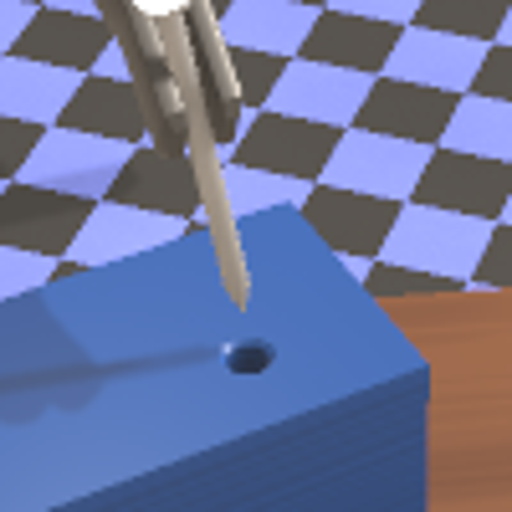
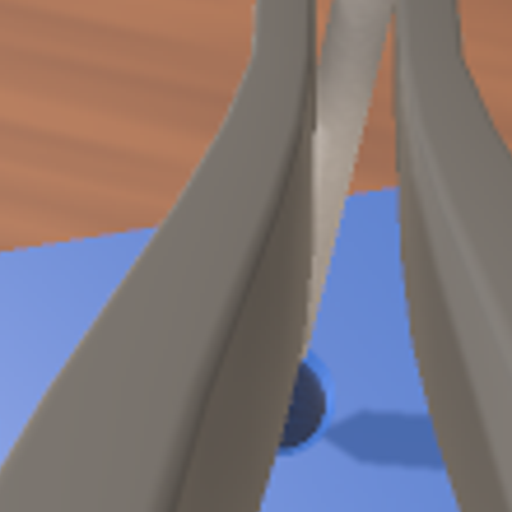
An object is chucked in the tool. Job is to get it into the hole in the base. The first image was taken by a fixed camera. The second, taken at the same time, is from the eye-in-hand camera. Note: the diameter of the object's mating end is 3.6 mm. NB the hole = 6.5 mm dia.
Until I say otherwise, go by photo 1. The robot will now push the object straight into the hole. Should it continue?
No. Tilt the object's back end 8 degrees to the right and 9 degrees further from the camera, pivoting on its lower end. Shift the object 1 mm nearer to the camera. Then slide it straight in.
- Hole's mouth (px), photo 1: (247, 356)
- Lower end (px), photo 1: (243, 310)
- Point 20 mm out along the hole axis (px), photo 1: (244, 249)
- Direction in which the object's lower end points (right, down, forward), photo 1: [0.08, 0.71, 0.70]
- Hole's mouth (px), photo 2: (282, 398)
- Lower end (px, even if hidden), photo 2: (275, 378)
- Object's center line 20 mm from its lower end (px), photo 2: (309, 234)
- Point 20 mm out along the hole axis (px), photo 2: (262, 289)
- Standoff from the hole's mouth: 8 mm
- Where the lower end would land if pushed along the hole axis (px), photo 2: (282, 417)
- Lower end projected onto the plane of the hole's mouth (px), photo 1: (244, 350)
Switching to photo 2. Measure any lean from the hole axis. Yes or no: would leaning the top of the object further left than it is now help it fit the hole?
yes
